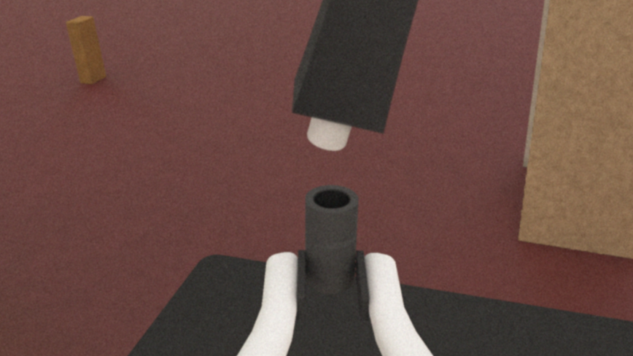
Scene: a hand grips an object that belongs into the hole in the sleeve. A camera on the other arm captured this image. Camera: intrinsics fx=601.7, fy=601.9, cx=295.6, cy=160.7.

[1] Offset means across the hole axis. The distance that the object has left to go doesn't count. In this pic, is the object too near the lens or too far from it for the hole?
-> Too near
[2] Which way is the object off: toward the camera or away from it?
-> Toward the camera, 21.4 mm.
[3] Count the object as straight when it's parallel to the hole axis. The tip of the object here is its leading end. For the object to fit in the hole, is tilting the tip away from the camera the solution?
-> No
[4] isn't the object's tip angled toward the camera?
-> no
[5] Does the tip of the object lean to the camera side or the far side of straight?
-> It leans to the far side, by 2°.
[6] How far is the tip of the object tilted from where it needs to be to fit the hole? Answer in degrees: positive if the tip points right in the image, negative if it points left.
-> -14°
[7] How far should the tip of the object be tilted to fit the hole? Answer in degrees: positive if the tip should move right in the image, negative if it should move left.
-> +14°
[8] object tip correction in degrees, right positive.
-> 14
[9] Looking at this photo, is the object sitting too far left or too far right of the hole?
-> It's sitting too far left.
